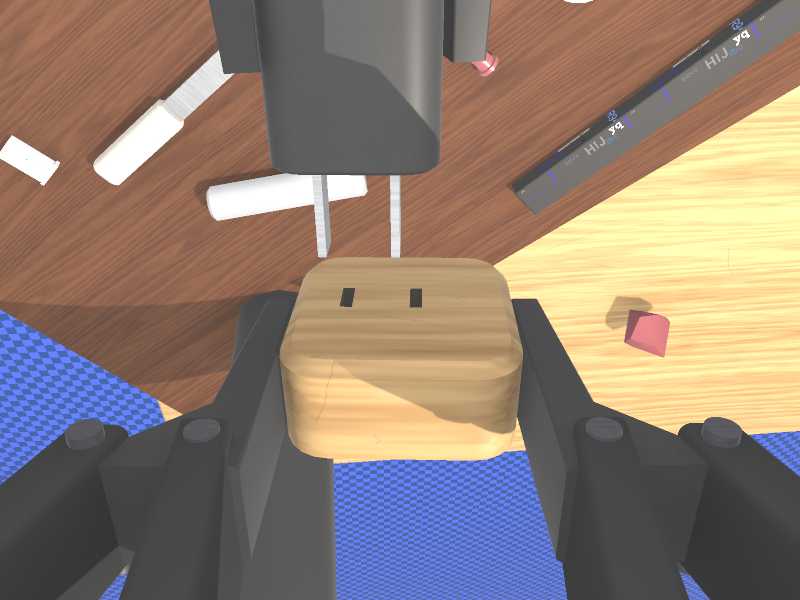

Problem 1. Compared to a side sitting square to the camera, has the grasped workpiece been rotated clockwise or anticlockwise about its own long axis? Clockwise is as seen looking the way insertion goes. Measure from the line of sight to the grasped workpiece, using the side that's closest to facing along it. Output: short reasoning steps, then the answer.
Across its tip, its midline runs from [320, 250] to [400, 251]
Square to the camera, that would run from [320, 252] to [400, 249]
So it's rolled about 6° clockwise
Answer: clockwise
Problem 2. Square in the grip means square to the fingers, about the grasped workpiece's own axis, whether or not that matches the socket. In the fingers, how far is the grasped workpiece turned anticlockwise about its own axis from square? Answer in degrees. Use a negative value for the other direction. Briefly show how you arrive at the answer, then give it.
Across its tip, its midline runs from [320, 250] to [400, 251]
Square in the fingers, that would run from [320, 254] to [399, 248]
So it's rolled about 11° clockwise
Answer: -11
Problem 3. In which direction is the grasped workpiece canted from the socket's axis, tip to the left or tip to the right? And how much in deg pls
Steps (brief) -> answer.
Tip at [360, 251]
30 mm back along its center line: [353, 76]
If it were straight, that would be at [353, 76]
The difference has a component of 0.0 px to the left
At about 6.46 px/mm, that's 0.0 / 6.46 = 0.0 mm
Its tail end leans asin(0.0 / 30) = 0° that way
Answer: 0°
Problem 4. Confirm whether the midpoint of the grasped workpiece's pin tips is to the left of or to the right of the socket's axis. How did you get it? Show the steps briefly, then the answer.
Tip at [360, 251], socket at [381, 297]
Gap along the axis ≈ 9.6 mm
Pushed straight in, it lands at [362, 298]
Its miss has a component of 19.4 px to the left
Scale that way ≈ 5.41 px/mm
Offset = 19.4 / 5.41 = 3.6 mm
Answer: left
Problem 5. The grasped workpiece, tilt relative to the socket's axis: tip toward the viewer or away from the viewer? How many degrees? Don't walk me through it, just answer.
0°
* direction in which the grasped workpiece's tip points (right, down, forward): [0.01, 0.86, 0.50]
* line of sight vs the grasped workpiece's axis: 64°
